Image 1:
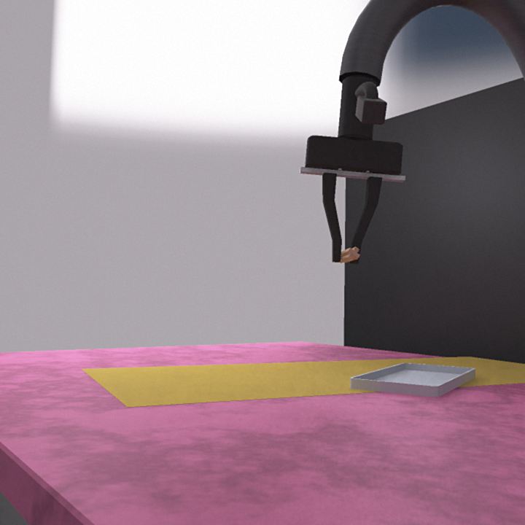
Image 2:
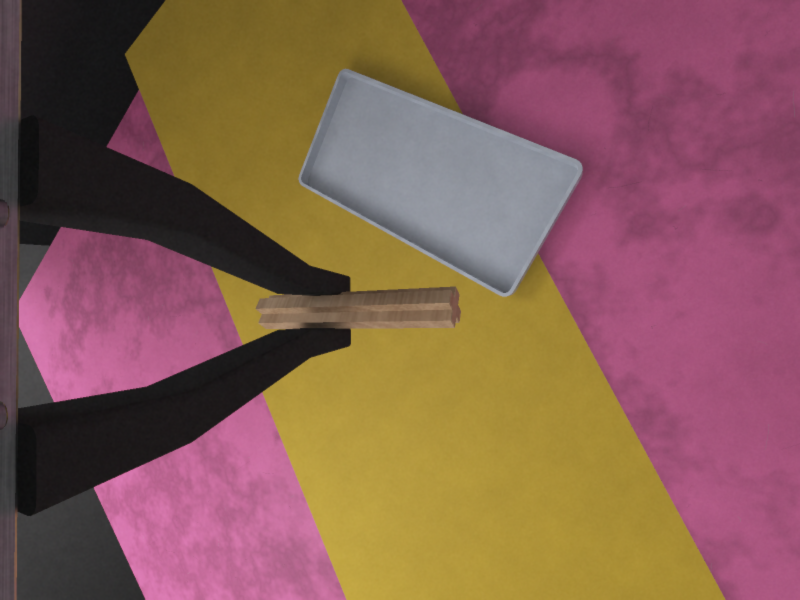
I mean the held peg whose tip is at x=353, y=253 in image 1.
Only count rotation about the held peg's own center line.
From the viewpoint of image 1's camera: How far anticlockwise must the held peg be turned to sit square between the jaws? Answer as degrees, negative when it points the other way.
31
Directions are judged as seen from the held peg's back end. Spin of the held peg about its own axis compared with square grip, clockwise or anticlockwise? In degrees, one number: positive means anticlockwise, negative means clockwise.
31
